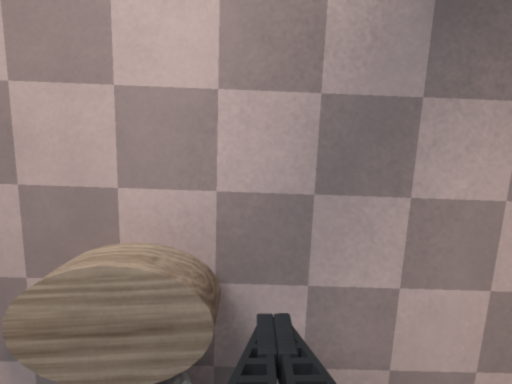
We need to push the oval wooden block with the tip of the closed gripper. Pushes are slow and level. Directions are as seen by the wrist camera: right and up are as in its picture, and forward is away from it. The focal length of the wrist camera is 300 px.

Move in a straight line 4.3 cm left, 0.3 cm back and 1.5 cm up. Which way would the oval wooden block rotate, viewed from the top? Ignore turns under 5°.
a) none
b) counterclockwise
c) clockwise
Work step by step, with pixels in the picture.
The push goes from (273, 326) to (184, 298).
In the picture, it goes mostly left.
The center of mass is at (123, 311). Projected to the push's height, it's at (116, 320).
The push's line passes above the center of mass.
Pushing left, above the center of mass, turns it counterclockwise.
Answer: b

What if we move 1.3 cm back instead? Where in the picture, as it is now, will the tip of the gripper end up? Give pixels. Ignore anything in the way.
(274, 339)

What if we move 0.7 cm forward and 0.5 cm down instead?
(272, 330)

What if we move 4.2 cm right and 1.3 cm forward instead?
(349, 315)

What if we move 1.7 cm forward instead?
(271, 312)
